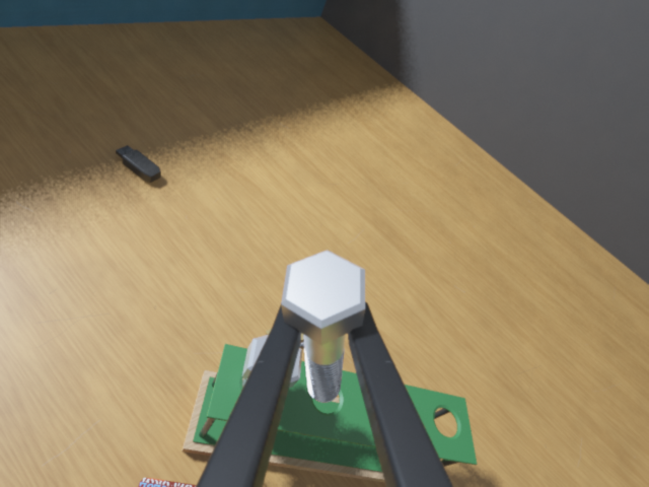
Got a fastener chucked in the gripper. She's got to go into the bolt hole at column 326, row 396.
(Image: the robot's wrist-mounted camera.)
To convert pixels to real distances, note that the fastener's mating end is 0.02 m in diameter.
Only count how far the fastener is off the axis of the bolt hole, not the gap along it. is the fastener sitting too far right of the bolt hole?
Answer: no

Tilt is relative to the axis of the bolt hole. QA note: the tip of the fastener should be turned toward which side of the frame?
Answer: Left

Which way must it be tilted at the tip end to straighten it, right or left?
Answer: left

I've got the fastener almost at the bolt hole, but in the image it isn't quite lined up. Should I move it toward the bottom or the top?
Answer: top

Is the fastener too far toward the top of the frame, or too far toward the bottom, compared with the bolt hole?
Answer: Too far toward the bottom
